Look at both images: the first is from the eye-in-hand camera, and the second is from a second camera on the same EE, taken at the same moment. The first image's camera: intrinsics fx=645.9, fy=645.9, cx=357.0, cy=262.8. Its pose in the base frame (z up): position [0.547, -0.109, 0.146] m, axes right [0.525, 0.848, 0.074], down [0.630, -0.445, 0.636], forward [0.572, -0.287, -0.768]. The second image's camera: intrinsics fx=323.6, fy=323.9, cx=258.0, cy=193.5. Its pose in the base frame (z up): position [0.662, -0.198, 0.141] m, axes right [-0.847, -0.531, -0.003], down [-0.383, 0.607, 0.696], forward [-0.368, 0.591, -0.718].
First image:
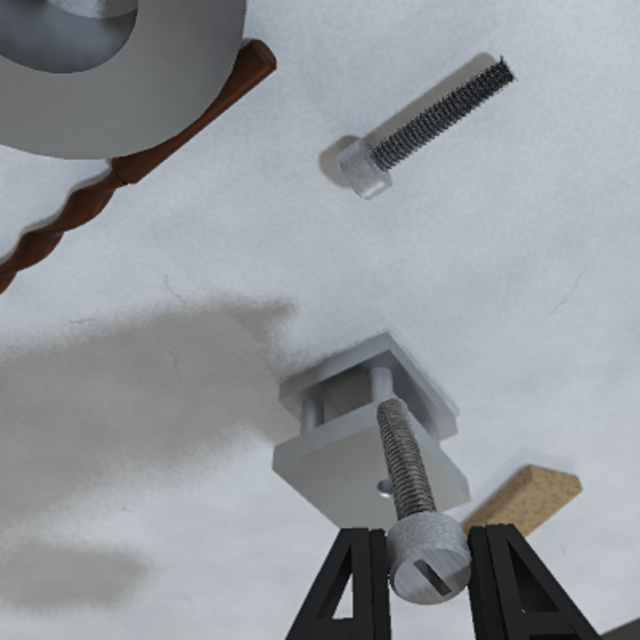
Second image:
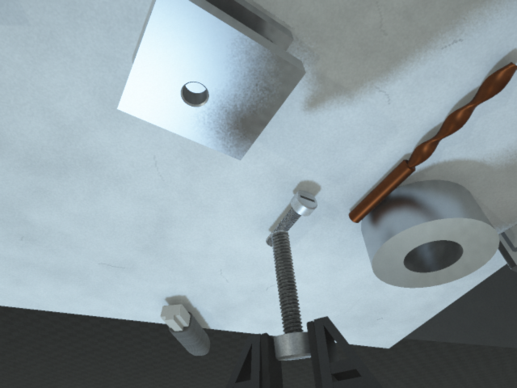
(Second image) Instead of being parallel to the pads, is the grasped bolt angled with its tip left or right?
right

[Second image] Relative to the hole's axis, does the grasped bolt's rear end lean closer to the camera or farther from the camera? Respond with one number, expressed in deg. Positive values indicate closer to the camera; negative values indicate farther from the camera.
-13

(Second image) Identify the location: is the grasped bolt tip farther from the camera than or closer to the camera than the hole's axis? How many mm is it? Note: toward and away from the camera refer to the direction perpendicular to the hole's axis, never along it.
farther, 34.5 mm

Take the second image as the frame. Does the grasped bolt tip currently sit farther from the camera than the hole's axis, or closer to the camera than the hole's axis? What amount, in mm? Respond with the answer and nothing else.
farther, 34.5 mm

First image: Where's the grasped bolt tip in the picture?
(391, 410)

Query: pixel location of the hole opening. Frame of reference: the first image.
(390, 487)

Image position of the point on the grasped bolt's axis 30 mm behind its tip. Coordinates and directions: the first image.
(431, 574)

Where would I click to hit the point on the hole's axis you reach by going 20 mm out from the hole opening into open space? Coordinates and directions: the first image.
(398, 583)

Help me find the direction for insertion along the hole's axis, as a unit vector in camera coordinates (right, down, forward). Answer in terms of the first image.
[-0.03, -0.58, 0.82]

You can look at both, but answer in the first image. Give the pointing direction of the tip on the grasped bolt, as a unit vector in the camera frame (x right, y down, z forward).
[-0.10, -0.39, 0.91]

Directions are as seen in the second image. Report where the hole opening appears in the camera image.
(194, 94)

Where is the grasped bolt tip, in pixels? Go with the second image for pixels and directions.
(279, 233)

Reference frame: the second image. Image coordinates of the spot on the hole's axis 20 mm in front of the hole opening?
(188, 152)

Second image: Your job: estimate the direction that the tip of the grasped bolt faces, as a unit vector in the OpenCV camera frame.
[-0.10, -0.86, 0.51]

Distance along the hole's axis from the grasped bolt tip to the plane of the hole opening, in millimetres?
14.3 mm

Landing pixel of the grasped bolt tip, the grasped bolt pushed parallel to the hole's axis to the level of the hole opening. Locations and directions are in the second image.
(274, 195)

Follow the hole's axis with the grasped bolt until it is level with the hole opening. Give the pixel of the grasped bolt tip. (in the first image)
(385, 346)

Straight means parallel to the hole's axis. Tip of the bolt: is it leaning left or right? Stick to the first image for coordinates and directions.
Left.
